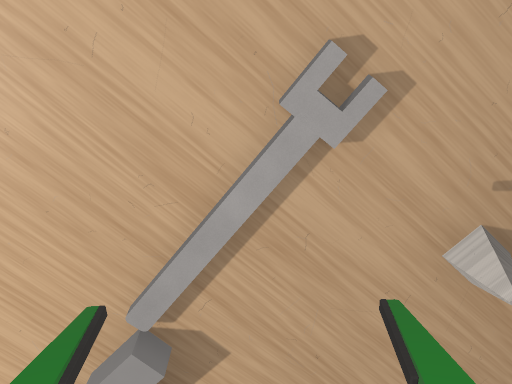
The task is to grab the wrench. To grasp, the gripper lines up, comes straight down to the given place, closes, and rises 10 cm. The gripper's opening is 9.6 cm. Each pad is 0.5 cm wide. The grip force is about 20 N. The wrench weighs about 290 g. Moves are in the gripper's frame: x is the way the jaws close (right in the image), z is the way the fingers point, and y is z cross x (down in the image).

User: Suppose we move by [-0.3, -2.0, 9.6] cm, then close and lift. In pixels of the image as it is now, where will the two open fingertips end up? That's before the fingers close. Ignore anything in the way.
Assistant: [152, 165] and [331, 159]

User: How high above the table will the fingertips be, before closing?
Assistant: 0.5 cm

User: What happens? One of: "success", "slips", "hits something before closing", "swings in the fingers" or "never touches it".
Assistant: swings in the fingers
